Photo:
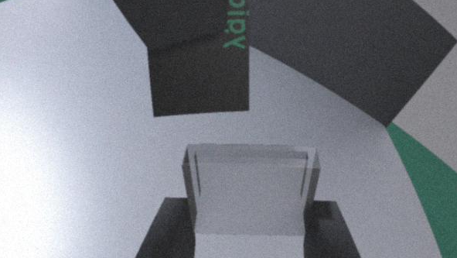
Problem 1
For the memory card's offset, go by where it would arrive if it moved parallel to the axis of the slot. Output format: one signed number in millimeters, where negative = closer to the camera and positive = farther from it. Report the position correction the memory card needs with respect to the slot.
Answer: -16.7
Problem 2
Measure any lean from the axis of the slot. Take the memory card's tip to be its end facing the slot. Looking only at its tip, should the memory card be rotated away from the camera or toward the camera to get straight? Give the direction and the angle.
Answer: Away from the camera, 16°
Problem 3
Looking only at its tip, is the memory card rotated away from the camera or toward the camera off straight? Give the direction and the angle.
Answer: Toward the camera, 16°
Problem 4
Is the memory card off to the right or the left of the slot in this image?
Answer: The left
